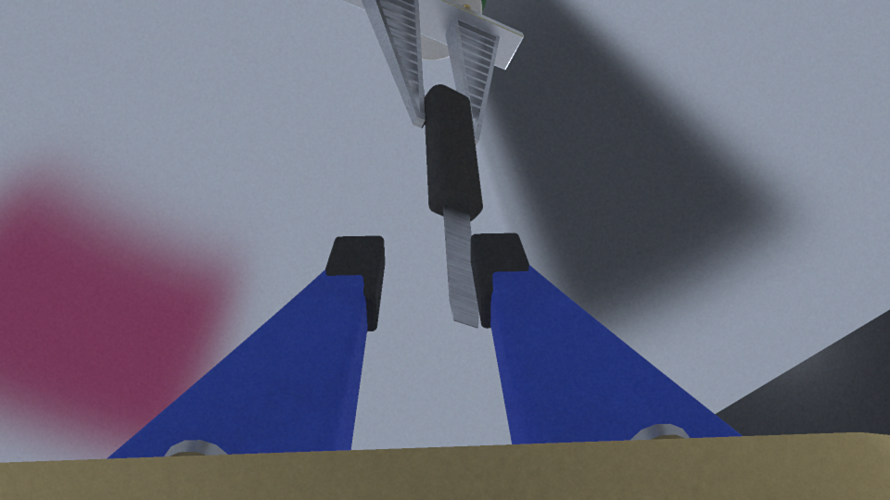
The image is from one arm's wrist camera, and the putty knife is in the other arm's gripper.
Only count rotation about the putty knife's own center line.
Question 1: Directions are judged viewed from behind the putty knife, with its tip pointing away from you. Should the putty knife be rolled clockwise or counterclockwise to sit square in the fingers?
clockwise
